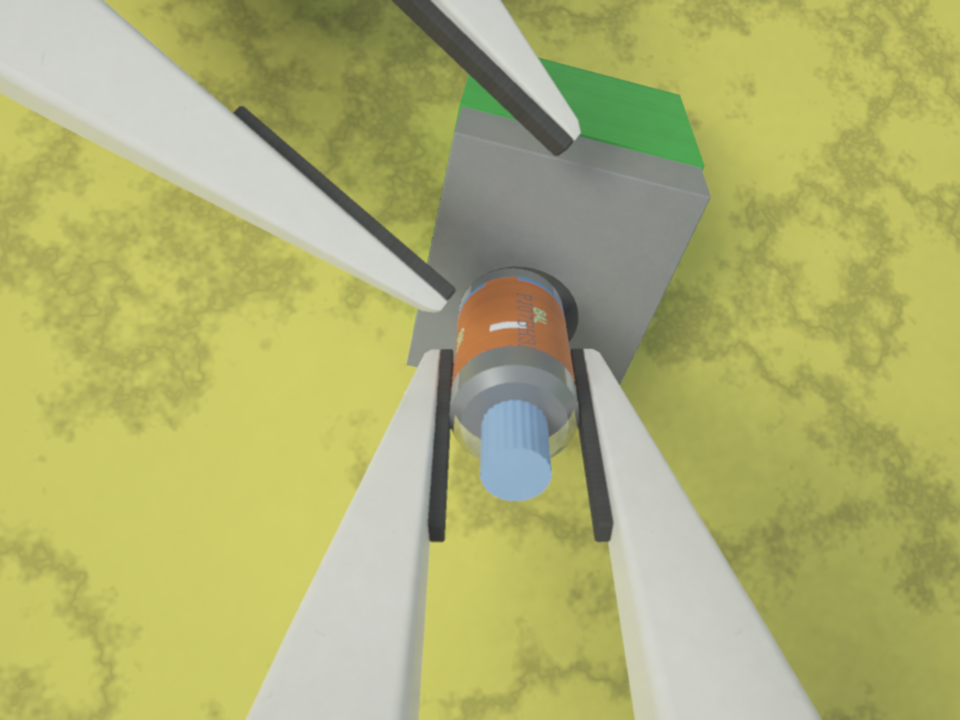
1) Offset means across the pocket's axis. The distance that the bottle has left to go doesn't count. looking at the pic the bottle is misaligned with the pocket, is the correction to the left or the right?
to the right
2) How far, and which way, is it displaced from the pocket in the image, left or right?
2 mm left
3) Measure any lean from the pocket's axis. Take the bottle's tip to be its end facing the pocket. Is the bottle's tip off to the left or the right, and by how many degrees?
The left, 4°
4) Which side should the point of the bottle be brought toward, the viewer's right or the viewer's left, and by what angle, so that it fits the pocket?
The viewer's right, 4°
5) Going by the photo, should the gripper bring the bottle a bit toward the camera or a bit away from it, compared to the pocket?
A bit away from the camera, 5 mm.
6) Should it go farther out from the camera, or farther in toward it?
Farther out from the camera, 5 mm.
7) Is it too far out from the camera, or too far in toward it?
Too far in toward the camera, 5 mm.
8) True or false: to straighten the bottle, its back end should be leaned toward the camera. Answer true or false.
false
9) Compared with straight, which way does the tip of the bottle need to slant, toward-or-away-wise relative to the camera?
Toward the camera
